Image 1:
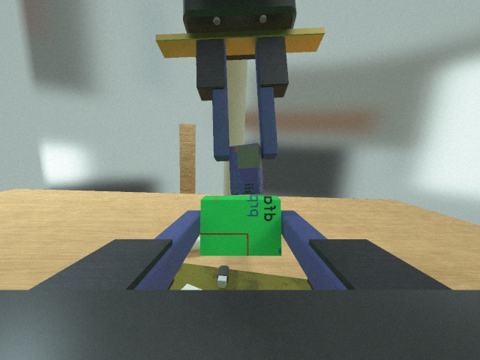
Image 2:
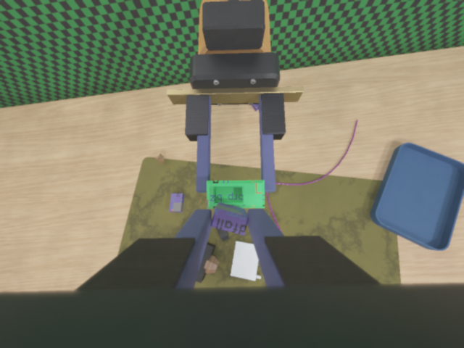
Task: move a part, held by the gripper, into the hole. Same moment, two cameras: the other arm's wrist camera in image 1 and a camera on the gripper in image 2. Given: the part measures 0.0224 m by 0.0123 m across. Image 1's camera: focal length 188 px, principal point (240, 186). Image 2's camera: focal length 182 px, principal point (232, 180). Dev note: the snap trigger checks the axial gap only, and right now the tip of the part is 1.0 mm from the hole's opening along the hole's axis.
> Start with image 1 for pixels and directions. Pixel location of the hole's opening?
(249, 195)
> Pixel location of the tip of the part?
(247, 194)
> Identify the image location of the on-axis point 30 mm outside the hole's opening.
(249, 151)
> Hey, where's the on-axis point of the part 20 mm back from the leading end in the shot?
(246, 167)
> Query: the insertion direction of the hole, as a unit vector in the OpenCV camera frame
[0.00, 1.00, -0.05]
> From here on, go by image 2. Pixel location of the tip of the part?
(229, 212)
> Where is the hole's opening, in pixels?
(228, 195)
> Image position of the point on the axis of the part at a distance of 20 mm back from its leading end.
(229, 216)
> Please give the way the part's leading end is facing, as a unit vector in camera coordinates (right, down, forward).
[-0.02, 0.01, 1.00]
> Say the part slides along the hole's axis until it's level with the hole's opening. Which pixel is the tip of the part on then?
(229, 212)
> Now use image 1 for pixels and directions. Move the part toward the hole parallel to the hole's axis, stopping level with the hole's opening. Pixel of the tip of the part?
(247, 195)
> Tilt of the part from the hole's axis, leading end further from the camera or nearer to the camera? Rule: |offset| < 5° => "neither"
neither
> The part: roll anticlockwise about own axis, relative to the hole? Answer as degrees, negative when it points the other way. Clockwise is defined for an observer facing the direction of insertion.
-16
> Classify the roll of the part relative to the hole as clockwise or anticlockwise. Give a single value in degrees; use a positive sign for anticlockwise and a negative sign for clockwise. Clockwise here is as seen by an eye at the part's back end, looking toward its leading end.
-16
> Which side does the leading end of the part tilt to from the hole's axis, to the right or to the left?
Right
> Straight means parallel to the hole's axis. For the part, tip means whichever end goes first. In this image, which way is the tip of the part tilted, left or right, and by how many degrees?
Right, 3 degrees
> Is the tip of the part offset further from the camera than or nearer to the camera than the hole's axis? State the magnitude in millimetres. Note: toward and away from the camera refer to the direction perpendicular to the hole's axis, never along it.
14.1 mm further
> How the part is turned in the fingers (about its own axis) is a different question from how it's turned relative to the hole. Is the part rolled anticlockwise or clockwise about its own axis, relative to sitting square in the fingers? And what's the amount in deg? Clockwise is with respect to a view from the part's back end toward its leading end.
16° clockwise
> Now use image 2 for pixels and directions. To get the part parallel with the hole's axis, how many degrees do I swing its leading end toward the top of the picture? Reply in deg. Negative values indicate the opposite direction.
0
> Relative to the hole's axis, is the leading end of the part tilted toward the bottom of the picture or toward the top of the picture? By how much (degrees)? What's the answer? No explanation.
0°
